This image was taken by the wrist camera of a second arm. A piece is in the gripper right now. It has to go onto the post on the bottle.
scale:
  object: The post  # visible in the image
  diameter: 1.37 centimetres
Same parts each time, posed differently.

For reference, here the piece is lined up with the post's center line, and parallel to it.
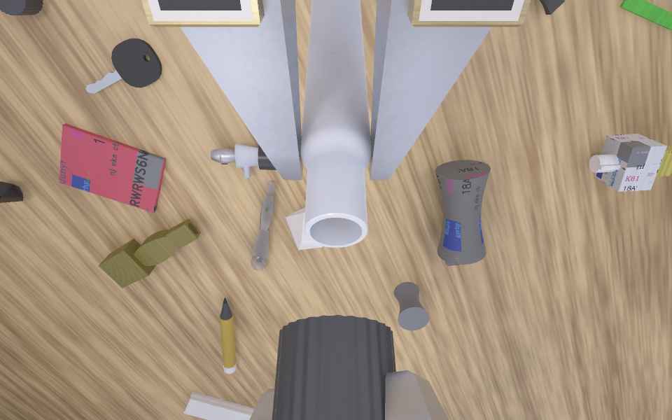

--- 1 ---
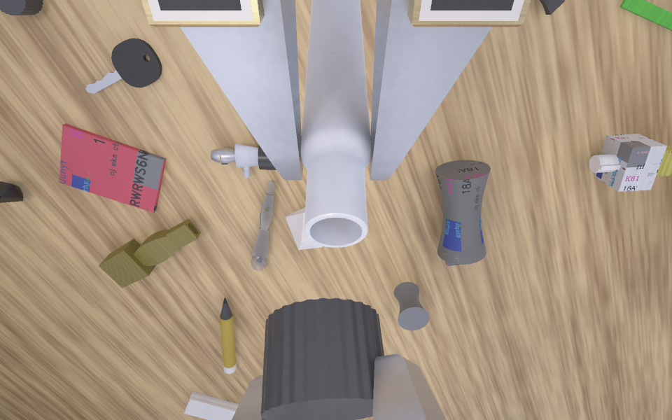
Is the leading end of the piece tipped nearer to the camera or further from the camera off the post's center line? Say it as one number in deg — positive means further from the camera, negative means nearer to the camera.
+2.2

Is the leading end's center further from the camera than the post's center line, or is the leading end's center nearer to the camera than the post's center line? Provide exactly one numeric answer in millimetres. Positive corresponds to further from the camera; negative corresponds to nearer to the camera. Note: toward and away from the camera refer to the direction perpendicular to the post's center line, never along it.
-1.3

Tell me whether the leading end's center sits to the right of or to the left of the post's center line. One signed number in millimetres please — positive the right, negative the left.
-2.4

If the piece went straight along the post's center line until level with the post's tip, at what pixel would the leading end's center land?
(324, 229)

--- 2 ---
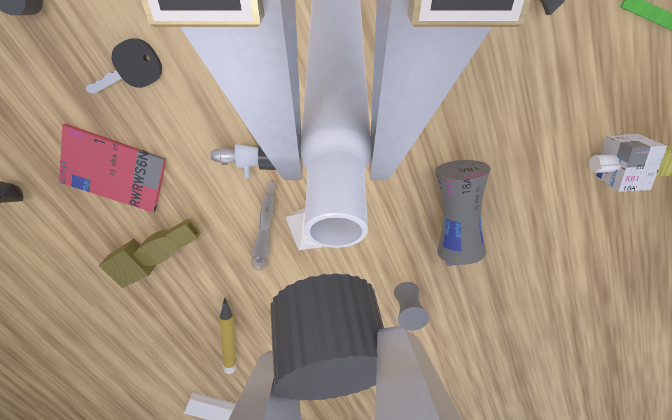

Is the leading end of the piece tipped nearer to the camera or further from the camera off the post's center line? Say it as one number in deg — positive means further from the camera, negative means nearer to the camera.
+6.3

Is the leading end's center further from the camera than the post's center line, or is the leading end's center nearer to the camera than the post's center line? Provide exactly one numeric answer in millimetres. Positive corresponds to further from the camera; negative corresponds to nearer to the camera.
+1.5

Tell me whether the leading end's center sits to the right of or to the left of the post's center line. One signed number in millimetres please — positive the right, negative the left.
-2.4

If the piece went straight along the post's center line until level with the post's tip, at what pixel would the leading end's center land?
(324, 236)

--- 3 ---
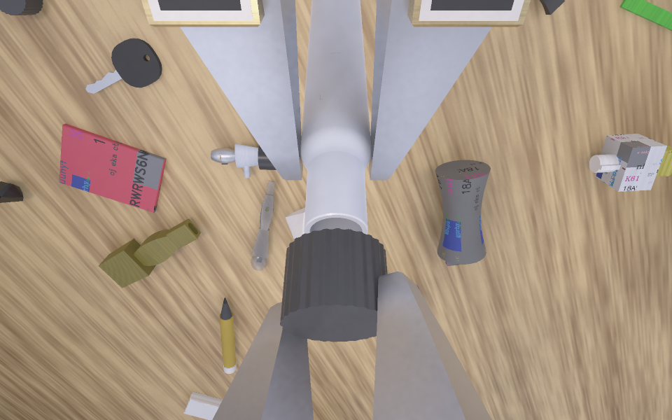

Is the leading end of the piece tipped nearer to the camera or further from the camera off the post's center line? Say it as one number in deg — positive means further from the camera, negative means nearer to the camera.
0.0

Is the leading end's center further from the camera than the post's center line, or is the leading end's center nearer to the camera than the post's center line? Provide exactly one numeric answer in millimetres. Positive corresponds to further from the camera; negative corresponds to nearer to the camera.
0.0

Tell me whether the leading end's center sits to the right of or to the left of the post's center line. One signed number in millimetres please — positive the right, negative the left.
0.0

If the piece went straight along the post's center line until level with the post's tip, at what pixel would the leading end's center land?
(335, 232)

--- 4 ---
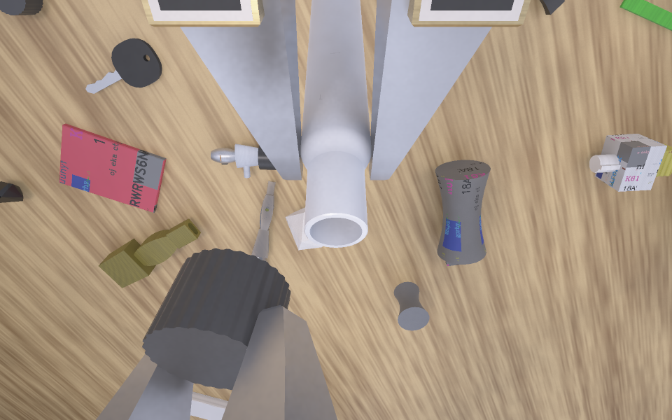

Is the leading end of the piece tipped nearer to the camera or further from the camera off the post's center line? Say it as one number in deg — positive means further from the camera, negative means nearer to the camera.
+11.0

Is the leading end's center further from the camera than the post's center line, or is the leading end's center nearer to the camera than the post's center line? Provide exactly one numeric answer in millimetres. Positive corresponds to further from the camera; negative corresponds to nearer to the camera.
-1.2

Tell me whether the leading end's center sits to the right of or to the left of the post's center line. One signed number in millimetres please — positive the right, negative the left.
-18.6

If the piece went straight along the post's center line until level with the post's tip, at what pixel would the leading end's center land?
(246, 222)

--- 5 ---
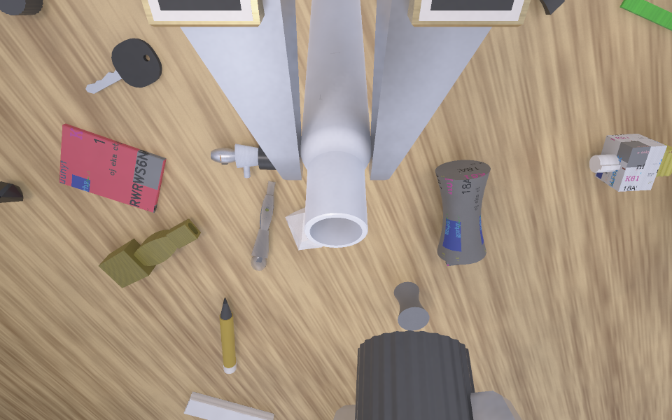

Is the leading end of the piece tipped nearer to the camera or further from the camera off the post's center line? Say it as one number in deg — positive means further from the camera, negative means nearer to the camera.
+6.4

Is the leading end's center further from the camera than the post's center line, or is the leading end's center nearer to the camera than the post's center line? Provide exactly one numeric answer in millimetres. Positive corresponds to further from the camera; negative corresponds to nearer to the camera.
+6.0

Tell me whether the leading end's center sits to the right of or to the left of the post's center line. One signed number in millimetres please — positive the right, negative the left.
+13.7

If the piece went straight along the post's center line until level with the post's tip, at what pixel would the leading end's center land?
(399, 243)

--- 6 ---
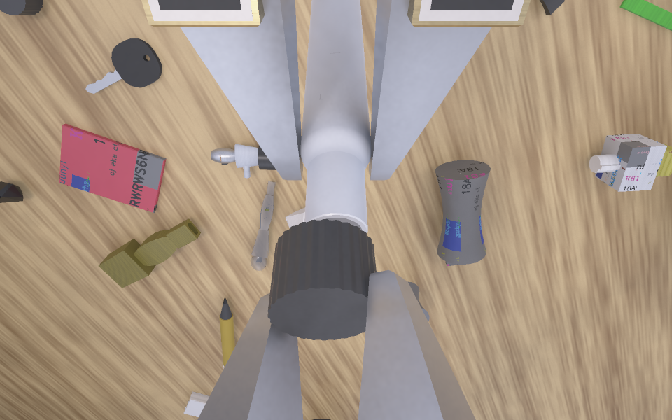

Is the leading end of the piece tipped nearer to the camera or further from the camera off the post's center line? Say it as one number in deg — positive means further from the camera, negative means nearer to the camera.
+6.9

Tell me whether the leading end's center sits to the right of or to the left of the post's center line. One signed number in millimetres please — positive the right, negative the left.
-2.3

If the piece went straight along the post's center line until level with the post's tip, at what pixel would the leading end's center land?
(325, 232)

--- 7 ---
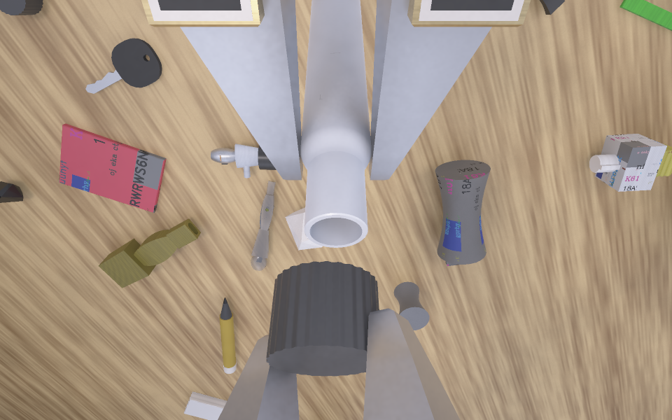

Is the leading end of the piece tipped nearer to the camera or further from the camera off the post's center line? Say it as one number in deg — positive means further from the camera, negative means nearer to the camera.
+0.8

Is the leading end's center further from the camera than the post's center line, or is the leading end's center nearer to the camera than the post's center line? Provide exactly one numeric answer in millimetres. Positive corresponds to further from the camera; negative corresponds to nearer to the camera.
+1.3

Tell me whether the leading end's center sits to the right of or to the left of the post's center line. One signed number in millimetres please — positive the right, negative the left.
-1.9

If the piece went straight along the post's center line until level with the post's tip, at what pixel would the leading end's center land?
(327, 235)
